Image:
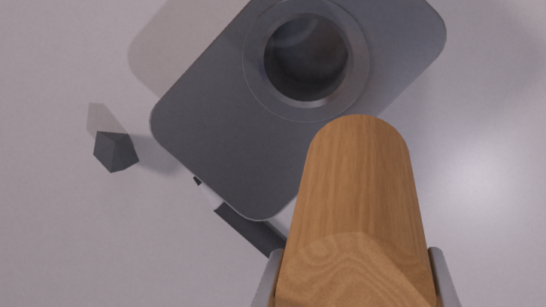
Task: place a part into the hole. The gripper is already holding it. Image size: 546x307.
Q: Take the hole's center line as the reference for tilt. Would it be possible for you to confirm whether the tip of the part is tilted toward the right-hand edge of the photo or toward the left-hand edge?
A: It is tilted toward the right-hand edge.
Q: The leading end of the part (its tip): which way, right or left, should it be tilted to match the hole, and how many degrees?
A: Left, 2°
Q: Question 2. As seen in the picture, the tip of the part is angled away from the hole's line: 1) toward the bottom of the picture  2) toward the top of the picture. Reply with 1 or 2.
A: 2
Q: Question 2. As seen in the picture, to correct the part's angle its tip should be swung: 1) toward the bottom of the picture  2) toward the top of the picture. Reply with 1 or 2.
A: 1
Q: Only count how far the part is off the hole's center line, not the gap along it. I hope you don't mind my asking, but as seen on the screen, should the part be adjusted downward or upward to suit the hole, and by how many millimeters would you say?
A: Upward, 23 mm
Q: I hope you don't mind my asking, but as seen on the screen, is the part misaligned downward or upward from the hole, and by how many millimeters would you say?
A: Downward, 23 mm
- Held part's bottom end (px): (358, 163)
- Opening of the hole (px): (305, 61)
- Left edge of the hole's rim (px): (262, 61)
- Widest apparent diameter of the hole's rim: 86 px
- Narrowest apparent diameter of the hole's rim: 84 px
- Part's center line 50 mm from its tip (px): (356, 250)
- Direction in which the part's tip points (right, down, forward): [0.04, -0.30, 0.95]
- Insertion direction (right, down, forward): [0.01, -0.24, 0.97]
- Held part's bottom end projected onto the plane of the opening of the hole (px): (355, 120)
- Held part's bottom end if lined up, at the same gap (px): (295, 90)
